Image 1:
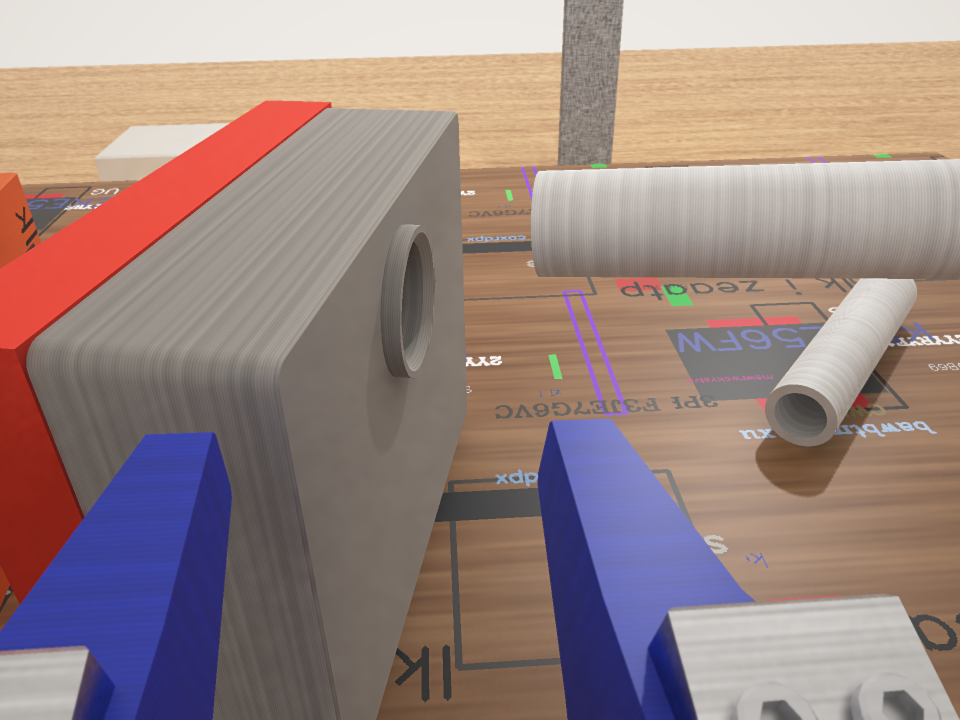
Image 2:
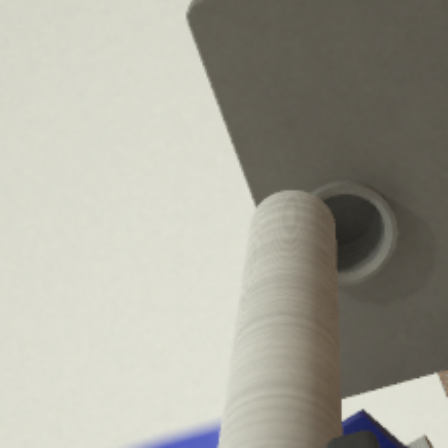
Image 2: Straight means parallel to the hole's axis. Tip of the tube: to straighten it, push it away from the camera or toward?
Away
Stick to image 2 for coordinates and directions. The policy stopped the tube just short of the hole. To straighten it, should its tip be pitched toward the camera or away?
Its tip should be pitched away from the camera.
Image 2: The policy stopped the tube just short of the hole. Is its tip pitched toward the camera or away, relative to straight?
Its tip is pitched toward the camera.
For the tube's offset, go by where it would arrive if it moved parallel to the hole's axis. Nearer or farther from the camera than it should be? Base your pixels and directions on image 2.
nearer
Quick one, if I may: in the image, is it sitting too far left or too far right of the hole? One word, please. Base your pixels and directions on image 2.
left
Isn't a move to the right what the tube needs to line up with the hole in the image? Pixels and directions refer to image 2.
Yes
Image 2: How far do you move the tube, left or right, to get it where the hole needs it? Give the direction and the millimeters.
12.1 mm right
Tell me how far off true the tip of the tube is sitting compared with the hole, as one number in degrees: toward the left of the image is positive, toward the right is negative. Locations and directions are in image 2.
-4.4°
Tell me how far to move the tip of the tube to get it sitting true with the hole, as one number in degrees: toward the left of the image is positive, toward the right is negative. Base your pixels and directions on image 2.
4.4°
